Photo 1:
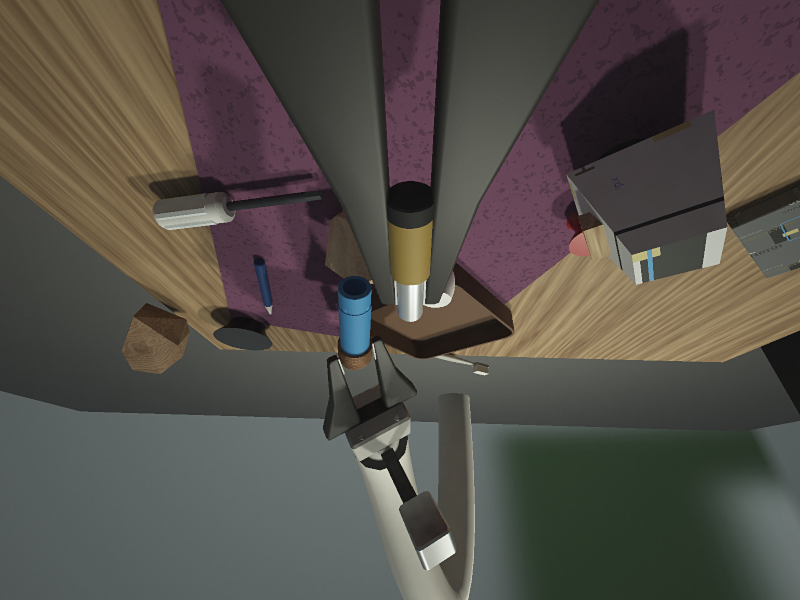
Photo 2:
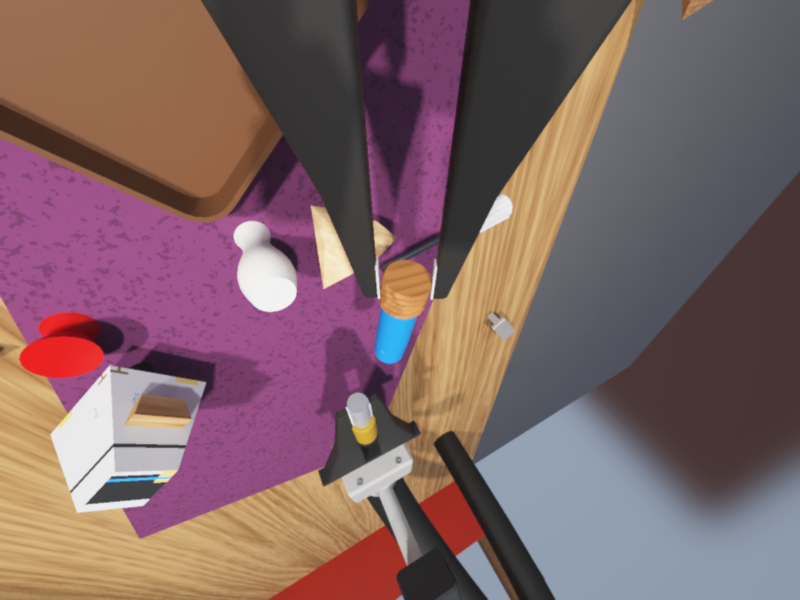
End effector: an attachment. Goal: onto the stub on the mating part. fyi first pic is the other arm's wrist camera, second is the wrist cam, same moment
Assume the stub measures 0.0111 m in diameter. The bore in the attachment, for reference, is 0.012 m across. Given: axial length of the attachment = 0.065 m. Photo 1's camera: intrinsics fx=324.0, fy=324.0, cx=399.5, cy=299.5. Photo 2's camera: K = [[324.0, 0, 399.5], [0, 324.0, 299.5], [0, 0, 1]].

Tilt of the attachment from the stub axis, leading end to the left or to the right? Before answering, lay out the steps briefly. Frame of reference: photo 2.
Leading end at (389, 350)
50 mm back along its center line: (402, 299)
If it were straight, that would be at (386, 297)
The difference has a component of 15.2 px to the right
At about 2.18 px/mm, that's 15.2 / 2.18 = 7.0 mm
Its tail end leans asin(7.0 / 50) = 8° that way, so its leading end points to the left
Answer: left

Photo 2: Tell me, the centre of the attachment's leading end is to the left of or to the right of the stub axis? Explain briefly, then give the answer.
Leading end at (389, 350), stub at (357, 402)
Gap along the axis ≈ 4.3 mm
Pushed straight on, it lands at (389, 353)
Its miss has a component of 38.5 px to the right
Scale that way ≈ 1.79 px/mm
Offset = 38.5 / 1.79 = 21.5 mm
Answer: right

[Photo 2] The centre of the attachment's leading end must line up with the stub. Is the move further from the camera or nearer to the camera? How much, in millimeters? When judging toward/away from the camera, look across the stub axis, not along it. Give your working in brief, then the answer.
Photo 2: leading end at (389, 350), stub at (357, 402)
Photo 1: leading end at (354, 287), stub at (410, 311)
Let g be the gap along the axis, d the offset away from photo 2's camera, and s the offset to the right in photo 2
s ≈ 21.5 mm
In photo 2 it looks 22.0 mm out along the axis: 0.36 g + 0.92 d - 0.15 s = 22.0
In photo 1 it looks -12.5 mm out along the axis: 0.58 g - 0.78 d + 0.24 s = -12.5
Solving: g = 4.2 mm, d = 25.8 mm
Answer: 25.8 mm nearer

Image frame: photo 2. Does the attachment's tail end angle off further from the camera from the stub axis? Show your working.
Leading end at (389, 350)
50 mm back along its center line: (402, 299)
If it were straight, that would be at (386, 297)
The difference has a component of 3.5 px nearer to the camera
At about 1.75 px/mm, that's 3.5 / 1.75 = 2.0 mm
Its tail end leans asin(2.0 / 50) = 2° that way, so its leading end points further from the camera
Answer: no

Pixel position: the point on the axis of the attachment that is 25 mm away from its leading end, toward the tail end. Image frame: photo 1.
(354, 317)

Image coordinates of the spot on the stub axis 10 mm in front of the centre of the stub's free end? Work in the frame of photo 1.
(410, 323)

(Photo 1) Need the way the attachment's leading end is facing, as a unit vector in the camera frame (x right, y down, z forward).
[0.10, -0.67, -0.74]

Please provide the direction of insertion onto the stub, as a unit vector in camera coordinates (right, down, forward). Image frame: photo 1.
[-0.03, -0.61, -0.79]

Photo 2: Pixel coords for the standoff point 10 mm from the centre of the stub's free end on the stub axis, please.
(355, 395)

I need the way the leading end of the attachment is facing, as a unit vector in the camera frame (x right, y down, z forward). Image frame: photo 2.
[-0.15, 0.59, 0.80]

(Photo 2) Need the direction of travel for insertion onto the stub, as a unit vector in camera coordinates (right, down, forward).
[0.00, 0.61, 0.80]

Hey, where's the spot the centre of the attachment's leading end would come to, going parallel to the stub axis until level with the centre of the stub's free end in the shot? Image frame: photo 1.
(353, 281)

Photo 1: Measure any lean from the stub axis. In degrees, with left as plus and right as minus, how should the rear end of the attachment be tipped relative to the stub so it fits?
-8°

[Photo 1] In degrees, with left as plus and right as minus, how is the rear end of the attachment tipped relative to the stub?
+8°
